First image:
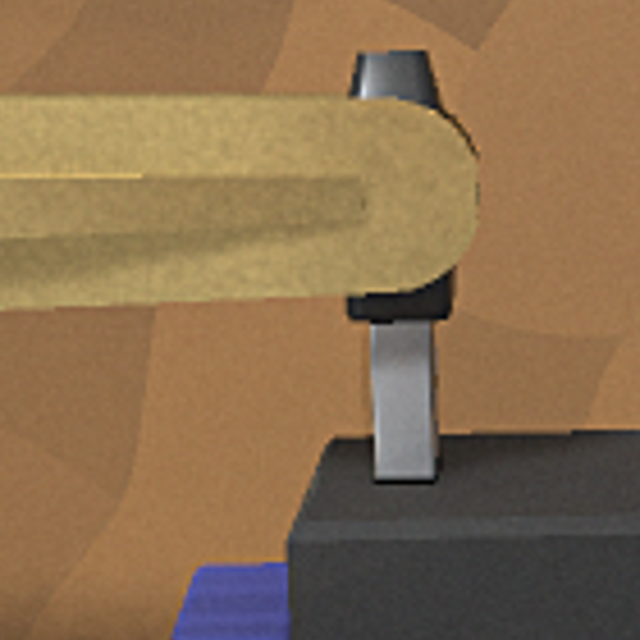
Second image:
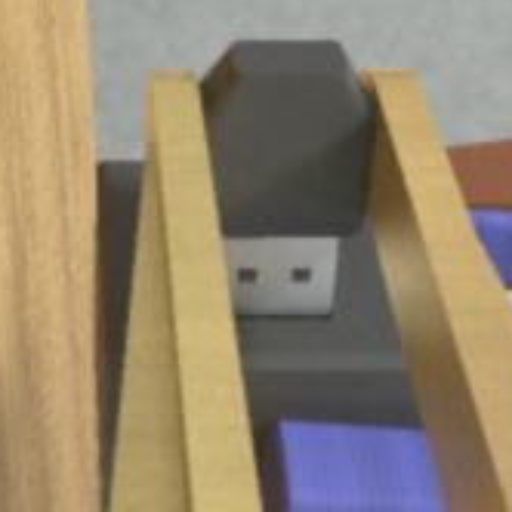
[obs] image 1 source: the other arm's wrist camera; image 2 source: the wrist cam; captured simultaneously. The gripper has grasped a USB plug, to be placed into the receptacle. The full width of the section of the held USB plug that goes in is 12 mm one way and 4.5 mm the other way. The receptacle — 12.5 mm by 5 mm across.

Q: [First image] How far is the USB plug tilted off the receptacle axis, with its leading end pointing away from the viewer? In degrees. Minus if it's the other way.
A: 0.0
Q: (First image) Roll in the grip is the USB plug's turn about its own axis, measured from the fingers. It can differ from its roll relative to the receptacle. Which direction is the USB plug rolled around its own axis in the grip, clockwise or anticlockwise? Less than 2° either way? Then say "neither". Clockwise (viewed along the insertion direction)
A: neither
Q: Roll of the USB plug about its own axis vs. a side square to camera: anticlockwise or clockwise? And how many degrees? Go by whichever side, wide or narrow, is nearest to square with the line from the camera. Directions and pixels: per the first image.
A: Clockwise, 2.3°
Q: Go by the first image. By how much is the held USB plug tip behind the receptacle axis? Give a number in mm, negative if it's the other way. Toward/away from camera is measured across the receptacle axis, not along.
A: 0.1
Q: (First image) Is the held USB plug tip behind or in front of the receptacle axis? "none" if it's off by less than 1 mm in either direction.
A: none
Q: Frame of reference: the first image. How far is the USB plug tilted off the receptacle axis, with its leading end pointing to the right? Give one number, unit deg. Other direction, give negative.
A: 0.1
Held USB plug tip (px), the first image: [408, 466]
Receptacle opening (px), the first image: [408, 468]
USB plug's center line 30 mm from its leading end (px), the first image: [394, 64]
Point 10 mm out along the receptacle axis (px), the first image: [403, 339]
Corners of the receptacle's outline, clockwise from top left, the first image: [379, 454], [441, 453], [438, 483], [371, 485]
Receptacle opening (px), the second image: [268, 300]
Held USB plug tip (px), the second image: [267, 299]
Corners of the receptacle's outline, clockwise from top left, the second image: [204, 281], [326, 280], [334, 319], [209, 320]
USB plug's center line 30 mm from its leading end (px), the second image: [287, 64]
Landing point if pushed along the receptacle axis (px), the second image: [267, 300]
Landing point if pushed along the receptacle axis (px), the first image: [408, 468]
